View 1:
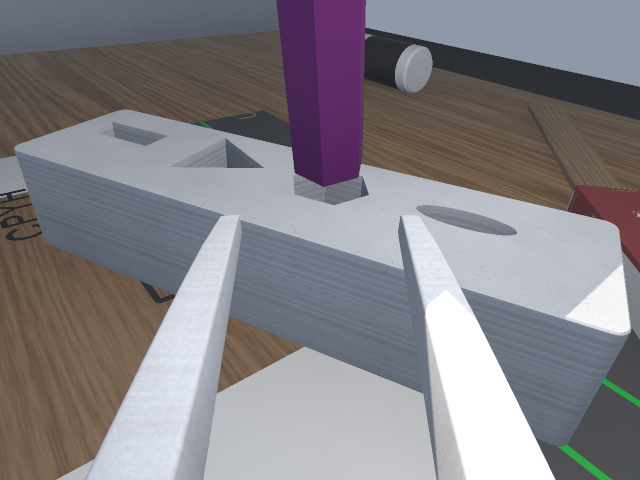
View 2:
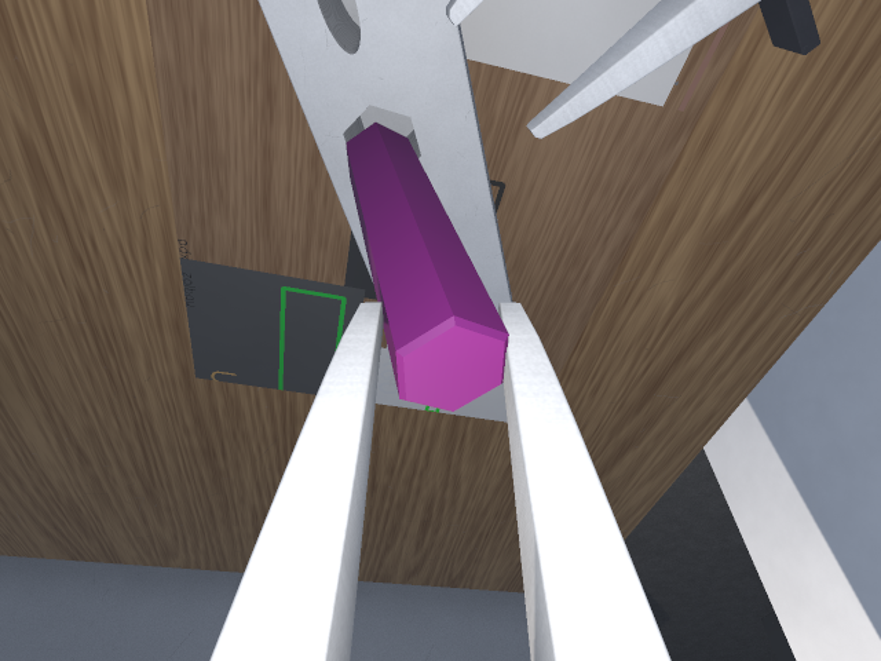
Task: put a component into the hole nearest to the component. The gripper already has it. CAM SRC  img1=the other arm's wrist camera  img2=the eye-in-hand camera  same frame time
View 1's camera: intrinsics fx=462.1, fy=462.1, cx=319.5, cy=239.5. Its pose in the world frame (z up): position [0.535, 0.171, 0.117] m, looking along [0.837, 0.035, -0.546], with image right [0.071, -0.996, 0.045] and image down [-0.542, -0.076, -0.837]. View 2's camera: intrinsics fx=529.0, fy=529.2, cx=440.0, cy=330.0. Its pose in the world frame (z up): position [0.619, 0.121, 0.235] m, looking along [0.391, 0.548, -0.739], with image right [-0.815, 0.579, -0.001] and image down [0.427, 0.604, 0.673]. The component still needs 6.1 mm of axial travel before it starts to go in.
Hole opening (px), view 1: [330, 185]
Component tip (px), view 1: [329, 166]
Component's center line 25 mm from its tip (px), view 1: [326, 102]
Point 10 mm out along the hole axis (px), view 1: [331, 158]
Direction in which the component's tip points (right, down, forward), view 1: [0.05, 0.70, 0.71]
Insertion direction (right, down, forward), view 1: [-0.04, 0.84, 0.55]
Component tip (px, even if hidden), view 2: [378, 156]
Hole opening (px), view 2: [382, 144]
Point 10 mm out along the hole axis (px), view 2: [380, 156]
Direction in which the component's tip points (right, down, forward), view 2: [-0.22, -0.61, 0.76]
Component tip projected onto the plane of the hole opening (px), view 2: [379, 149]
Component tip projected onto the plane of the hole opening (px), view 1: [328, 182]
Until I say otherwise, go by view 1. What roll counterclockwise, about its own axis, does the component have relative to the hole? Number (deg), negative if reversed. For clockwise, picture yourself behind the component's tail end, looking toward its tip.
-13
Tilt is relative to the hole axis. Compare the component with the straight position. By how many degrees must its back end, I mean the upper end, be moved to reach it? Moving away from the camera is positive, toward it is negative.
+12°
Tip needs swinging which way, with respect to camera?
Toward the camera.
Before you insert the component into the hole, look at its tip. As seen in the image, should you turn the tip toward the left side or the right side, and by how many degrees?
The left side, 5 degrees
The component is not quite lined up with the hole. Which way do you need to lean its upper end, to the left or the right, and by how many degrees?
To the right, 5°
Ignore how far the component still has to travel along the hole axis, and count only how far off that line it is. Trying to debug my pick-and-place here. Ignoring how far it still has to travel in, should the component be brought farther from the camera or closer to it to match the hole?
Closer
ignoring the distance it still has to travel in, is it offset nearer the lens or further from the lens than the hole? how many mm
further from the lens, 2.2 mm
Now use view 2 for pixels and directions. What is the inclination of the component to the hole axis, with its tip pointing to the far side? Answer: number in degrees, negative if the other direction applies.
+7
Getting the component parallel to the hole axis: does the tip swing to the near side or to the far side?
Near side
